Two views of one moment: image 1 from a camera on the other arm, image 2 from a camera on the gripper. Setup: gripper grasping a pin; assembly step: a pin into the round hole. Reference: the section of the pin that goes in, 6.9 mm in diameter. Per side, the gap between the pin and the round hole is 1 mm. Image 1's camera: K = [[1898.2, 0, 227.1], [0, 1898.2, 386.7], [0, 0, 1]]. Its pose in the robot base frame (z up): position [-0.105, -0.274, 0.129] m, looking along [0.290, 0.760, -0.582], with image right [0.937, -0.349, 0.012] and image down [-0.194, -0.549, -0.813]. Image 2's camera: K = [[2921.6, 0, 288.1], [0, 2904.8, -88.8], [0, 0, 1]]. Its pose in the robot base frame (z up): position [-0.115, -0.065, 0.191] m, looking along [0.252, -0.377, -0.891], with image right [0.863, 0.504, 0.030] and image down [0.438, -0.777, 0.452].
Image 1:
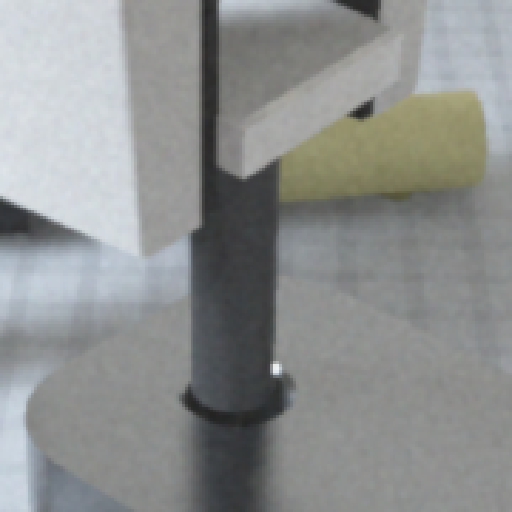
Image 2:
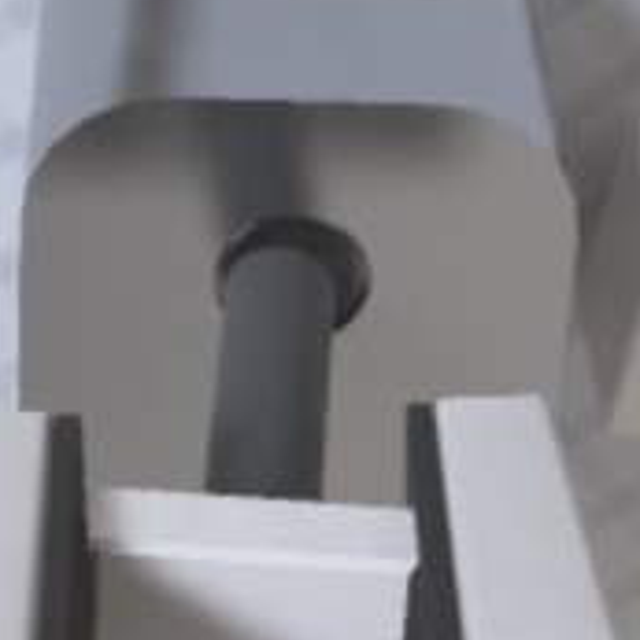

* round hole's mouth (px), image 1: [237, 390]
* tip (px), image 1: [232, 390]
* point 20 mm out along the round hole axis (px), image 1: [241, 181]
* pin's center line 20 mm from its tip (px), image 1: [233, 194]
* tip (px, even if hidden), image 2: [280, 285]
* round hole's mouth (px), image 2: [292, 280]
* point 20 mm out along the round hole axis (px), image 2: [303, 476]
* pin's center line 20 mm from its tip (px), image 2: [262, 497]
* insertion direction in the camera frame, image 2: [-0.03, -0.45, 0.89]
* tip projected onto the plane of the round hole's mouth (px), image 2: [280, 281]
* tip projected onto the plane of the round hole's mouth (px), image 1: [232, 394]
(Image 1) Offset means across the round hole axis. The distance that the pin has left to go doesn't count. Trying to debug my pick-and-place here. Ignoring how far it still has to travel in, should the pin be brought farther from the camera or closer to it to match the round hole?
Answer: Farther
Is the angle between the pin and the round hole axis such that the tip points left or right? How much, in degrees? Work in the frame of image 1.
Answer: 0°
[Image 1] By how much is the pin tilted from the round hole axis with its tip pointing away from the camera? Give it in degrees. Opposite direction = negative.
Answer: 6
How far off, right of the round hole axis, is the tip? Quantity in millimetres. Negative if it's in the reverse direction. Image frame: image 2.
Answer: -1
